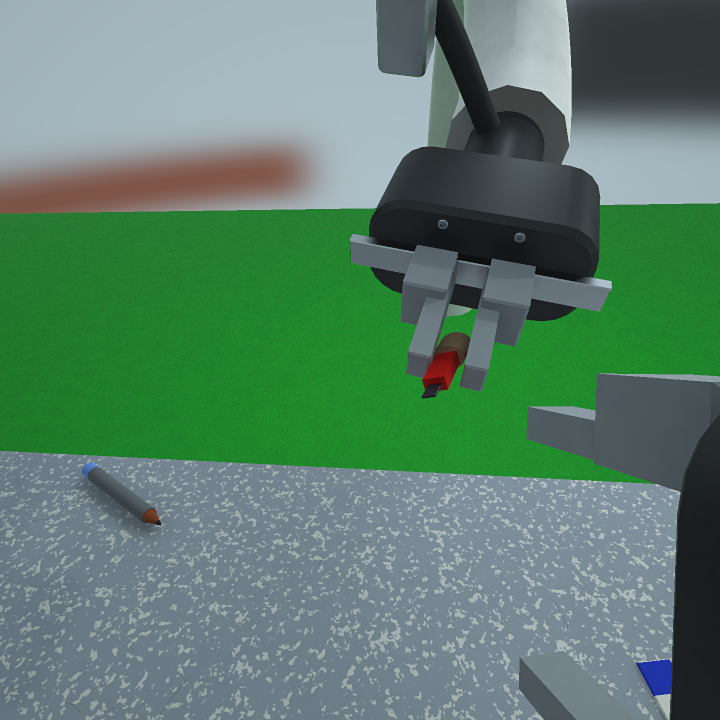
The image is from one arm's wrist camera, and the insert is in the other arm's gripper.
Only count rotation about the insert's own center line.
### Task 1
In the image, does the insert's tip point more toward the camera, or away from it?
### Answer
Toward
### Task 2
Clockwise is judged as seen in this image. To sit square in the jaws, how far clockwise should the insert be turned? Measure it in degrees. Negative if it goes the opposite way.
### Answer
26
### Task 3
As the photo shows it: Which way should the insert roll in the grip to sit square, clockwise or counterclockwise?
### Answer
Clockwise
